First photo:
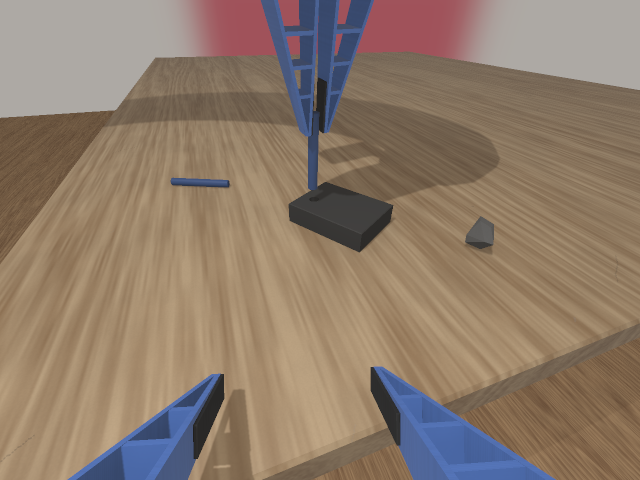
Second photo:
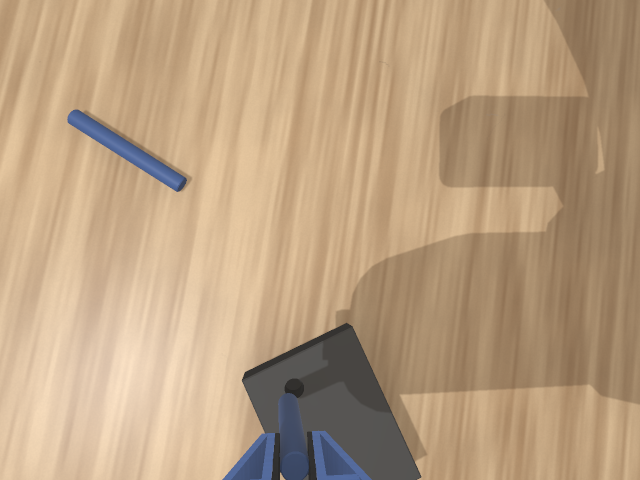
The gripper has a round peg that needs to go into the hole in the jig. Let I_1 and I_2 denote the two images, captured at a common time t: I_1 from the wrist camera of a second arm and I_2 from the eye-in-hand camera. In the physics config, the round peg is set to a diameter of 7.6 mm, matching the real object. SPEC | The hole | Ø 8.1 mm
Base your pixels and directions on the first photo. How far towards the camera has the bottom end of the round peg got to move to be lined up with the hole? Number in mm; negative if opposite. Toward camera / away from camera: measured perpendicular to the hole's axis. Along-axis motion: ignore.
-4
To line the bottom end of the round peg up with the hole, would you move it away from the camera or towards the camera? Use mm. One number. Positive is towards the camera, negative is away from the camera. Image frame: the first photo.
-4
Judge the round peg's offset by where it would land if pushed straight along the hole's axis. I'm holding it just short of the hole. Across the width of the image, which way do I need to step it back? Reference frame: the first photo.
To the right.
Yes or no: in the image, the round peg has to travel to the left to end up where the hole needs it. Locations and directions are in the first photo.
No
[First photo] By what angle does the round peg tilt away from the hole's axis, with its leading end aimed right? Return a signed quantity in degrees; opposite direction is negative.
-1
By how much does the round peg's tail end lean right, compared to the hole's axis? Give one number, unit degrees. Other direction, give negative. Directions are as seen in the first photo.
1
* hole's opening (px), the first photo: [314, 199]
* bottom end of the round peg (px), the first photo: [312, 188]
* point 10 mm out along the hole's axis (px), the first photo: [314, 188]
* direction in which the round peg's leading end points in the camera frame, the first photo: [-0.02, 0.80, 0.60]
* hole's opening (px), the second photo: [294, 388]
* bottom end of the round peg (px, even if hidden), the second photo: [288, 403]
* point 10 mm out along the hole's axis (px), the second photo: [295, 394]
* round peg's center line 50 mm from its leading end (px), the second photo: [293, 455]
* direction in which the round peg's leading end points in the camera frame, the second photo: [-0.11, 0.10, 0.99]
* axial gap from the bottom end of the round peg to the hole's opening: 12 mm
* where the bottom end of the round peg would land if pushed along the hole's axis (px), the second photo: [287, 394]
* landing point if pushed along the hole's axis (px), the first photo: [312, 201]
